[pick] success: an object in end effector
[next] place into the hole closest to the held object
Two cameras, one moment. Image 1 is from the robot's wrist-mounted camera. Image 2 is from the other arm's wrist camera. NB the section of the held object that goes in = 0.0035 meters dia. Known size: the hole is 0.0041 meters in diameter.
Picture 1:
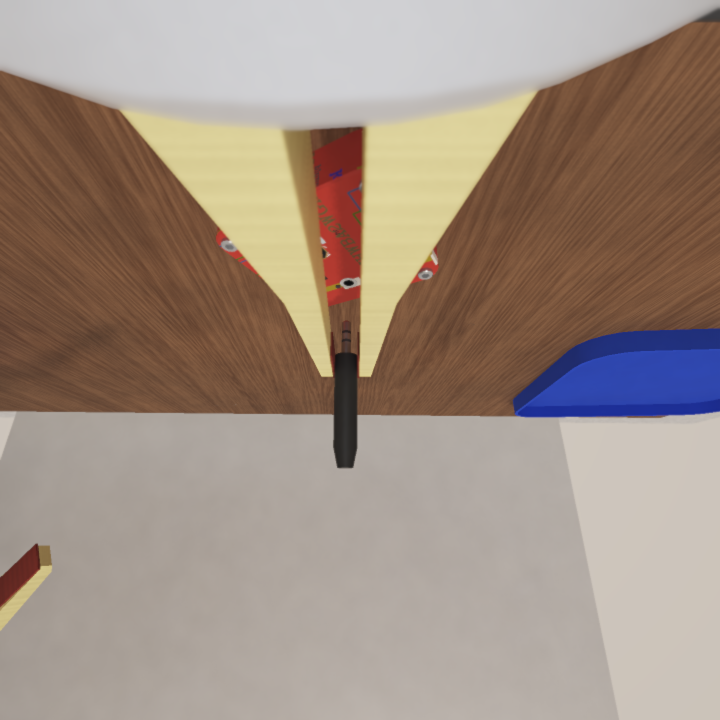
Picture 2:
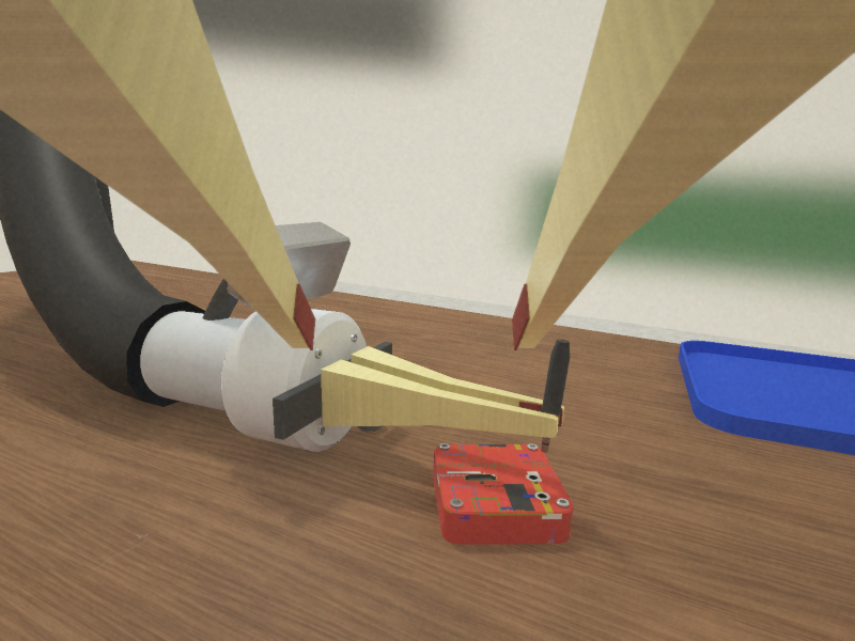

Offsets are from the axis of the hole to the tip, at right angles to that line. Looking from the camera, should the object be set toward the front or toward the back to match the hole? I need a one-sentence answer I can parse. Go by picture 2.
It should be set toward the back.
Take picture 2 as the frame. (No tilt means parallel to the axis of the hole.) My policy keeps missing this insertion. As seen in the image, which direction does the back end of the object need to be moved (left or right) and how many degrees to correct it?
Left, 3.3 degrees
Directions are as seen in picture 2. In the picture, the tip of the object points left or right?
left
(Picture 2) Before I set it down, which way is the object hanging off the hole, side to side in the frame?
Right
